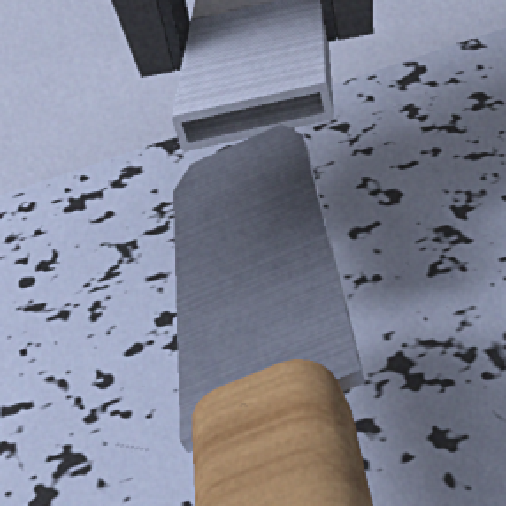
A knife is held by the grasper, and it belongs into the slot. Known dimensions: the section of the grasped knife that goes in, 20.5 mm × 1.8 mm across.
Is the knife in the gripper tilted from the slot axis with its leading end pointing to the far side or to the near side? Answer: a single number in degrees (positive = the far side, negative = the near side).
2

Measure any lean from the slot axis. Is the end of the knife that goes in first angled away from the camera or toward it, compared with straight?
away

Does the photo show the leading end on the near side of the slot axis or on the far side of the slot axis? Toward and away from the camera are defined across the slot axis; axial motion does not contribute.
Far side

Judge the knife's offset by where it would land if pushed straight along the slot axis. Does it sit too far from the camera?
Yes.

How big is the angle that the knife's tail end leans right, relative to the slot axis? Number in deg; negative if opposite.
5

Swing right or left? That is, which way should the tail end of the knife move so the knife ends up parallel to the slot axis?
Left

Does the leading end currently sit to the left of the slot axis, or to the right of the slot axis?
Left

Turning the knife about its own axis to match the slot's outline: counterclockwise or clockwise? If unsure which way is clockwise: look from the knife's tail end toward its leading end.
Clockwise
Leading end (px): [236, 146]
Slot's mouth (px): [253, 117]
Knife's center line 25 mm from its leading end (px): [246, 221]
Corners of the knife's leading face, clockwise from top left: [190, 163], [281, 123], [283, 129], [193, 168]
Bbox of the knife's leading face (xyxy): [190, 123, 283, 168]

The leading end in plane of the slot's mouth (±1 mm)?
No
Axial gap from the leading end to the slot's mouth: 7.8 mm
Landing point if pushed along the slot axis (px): [238, 125]
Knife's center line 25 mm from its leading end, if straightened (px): [230, 225]
